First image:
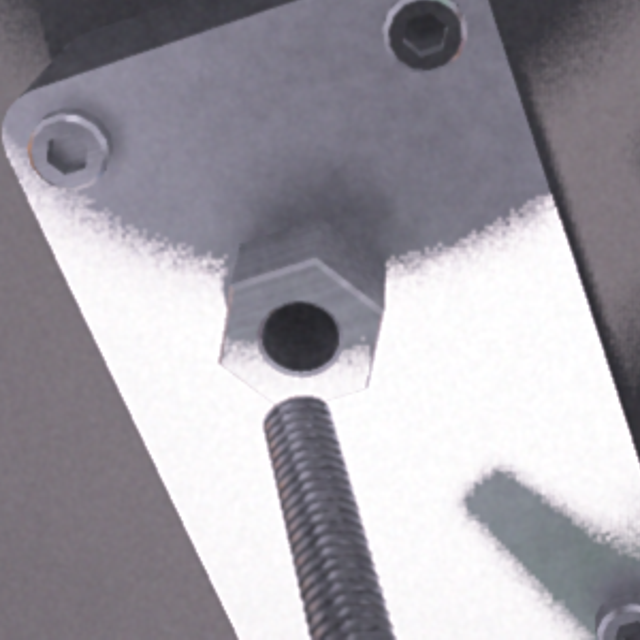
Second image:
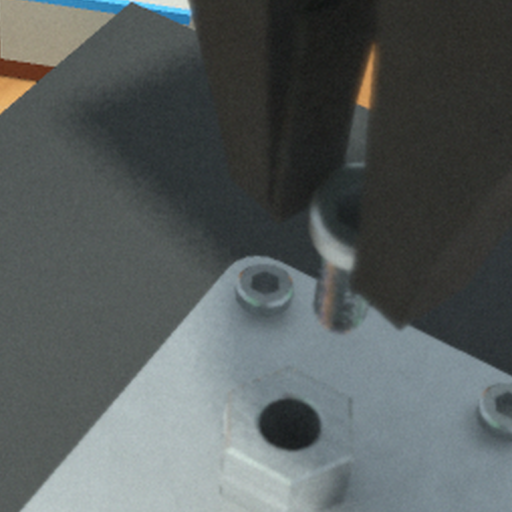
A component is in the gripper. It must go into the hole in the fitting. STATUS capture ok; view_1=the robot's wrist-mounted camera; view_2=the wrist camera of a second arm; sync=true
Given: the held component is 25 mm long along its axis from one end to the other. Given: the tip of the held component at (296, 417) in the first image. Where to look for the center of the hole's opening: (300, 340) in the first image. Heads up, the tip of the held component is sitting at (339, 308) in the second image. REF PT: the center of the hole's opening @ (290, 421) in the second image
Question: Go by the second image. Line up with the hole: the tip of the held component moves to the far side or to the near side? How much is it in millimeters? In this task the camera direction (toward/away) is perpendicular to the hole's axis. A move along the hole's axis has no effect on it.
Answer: 2 mm to the near side
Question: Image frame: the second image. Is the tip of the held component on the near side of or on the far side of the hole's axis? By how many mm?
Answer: 2 mm to the far side
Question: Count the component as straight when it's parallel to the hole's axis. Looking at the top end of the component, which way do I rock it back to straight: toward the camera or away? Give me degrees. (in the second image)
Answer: Away from the camera, 23.2°
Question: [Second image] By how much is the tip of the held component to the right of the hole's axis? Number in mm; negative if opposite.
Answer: 3
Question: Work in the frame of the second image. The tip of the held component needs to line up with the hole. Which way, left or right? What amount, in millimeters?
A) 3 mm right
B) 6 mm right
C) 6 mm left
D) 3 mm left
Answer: D
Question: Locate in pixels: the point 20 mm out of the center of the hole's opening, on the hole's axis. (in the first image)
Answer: (280, 493)
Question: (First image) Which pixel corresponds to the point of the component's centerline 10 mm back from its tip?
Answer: (328, 543)
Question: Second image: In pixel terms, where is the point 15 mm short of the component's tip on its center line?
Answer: (352, 253)
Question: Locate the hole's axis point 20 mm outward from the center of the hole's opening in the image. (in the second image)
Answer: (314, 289)
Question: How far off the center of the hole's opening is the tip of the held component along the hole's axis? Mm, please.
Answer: 16 mm
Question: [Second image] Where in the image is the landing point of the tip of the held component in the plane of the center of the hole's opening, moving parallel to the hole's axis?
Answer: (319, 411)
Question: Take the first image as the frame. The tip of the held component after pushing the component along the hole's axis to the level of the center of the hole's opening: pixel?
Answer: (309, 305)
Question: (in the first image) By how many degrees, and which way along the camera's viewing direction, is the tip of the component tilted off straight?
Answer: 16.2° toward the camera
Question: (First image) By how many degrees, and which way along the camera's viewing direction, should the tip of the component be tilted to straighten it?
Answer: 16.2° away from the camera
